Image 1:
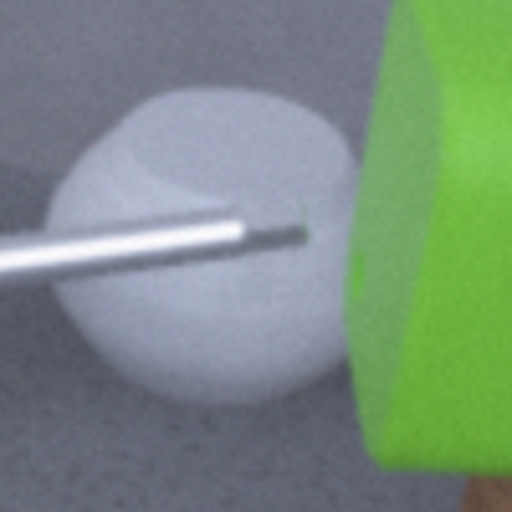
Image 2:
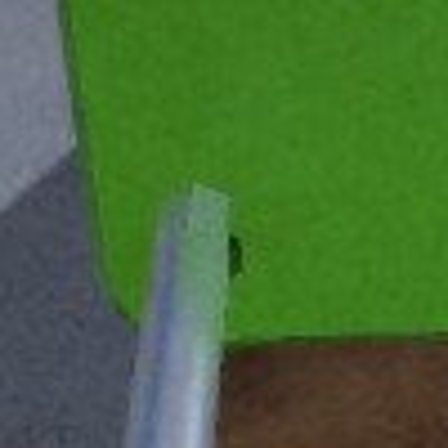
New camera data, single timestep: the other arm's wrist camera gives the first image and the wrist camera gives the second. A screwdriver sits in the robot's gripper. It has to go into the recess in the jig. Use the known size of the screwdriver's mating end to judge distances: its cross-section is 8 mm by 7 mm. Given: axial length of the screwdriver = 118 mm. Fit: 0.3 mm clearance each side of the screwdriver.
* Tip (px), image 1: (307, 221)
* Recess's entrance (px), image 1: (358, 276)
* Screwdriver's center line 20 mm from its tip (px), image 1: (177, 239)
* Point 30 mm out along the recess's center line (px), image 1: (166, 262)
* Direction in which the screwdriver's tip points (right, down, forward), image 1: [0.99, -0.14, -0.06]
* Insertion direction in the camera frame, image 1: [0.99, 0.09, 0.06]
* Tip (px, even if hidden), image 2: (196, 209)
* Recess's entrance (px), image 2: (209, 256)
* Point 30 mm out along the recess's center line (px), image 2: (185, 360)
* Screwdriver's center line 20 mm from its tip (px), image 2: (183, 316)
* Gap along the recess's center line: 9.5 mm
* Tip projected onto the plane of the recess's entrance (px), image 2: (204, 184)
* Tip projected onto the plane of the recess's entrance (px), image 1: (368, 226)
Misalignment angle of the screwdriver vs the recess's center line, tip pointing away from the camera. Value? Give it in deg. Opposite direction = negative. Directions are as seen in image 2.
-14
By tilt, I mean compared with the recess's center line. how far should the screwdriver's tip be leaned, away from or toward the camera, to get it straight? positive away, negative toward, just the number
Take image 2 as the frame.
+14°
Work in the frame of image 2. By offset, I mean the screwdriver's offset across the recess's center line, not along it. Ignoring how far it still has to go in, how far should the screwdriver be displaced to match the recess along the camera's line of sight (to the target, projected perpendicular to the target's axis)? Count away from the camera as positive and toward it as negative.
+9.1 mm
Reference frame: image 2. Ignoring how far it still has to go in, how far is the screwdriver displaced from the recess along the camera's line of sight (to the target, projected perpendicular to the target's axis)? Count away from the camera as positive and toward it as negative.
-9.1 mm
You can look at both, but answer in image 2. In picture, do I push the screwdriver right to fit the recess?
Yes
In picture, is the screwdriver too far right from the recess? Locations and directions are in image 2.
No
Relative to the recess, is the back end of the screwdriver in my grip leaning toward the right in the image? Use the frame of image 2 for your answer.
Yes
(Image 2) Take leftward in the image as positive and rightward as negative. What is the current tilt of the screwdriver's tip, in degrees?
5°
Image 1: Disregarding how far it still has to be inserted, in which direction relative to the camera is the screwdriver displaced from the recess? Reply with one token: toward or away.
toward
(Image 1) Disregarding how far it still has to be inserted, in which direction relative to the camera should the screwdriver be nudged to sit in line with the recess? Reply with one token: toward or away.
away
